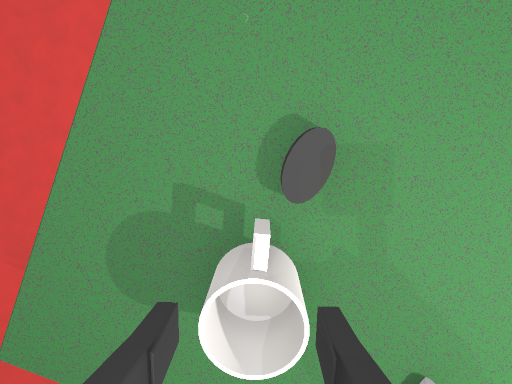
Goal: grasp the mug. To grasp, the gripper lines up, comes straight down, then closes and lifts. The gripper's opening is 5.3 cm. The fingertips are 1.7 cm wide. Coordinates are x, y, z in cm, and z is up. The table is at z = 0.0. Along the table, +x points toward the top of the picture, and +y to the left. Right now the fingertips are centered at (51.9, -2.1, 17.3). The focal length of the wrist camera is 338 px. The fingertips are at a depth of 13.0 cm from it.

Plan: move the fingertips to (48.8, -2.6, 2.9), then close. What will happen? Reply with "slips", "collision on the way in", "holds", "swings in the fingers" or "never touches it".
collision on the way in

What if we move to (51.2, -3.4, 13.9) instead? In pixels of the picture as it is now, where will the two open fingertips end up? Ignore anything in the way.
(222, 297) and (331, 300)

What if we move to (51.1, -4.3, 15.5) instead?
(239, 317) and (359, 320)
